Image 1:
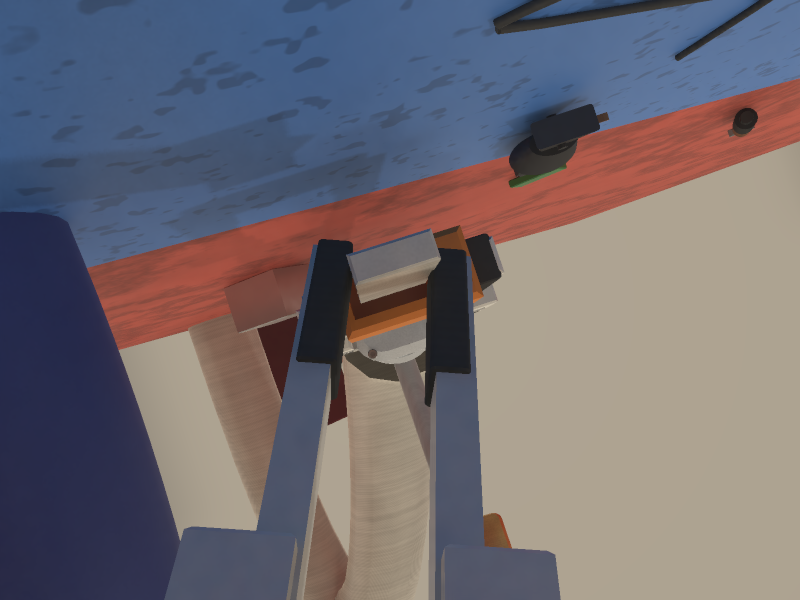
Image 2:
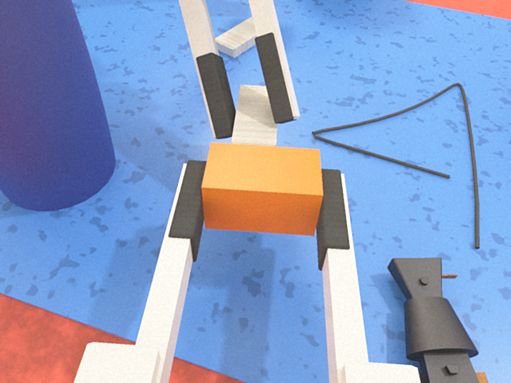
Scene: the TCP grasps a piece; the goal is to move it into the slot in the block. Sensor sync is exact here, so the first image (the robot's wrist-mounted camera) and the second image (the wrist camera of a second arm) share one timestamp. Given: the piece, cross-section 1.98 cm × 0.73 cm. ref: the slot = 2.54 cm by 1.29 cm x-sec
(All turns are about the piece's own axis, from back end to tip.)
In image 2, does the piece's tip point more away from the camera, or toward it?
Toward
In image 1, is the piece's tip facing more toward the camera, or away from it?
Away
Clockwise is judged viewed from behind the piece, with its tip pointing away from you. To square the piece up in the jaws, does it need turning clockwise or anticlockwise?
Clockwise
